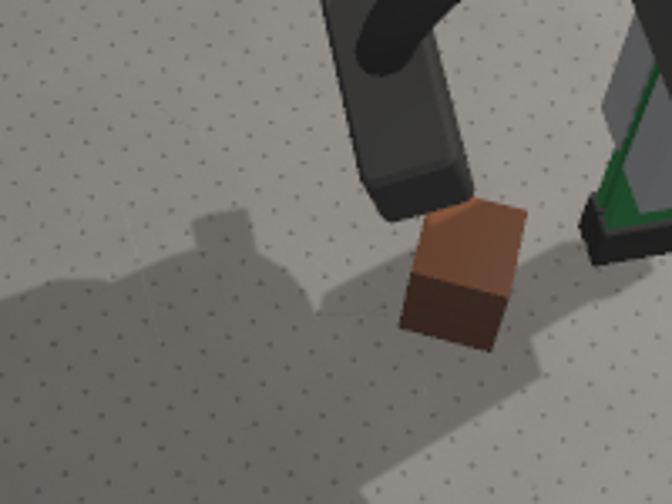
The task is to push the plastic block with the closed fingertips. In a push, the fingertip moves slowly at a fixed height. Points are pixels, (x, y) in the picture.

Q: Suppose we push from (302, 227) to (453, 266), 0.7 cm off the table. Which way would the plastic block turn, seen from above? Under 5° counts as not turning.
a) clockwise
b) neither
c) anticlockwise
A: a

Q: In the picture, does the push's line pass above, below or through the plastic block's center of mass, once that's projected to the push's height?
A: Above it

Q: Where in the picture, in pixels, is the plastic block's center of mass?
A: (461, 270)
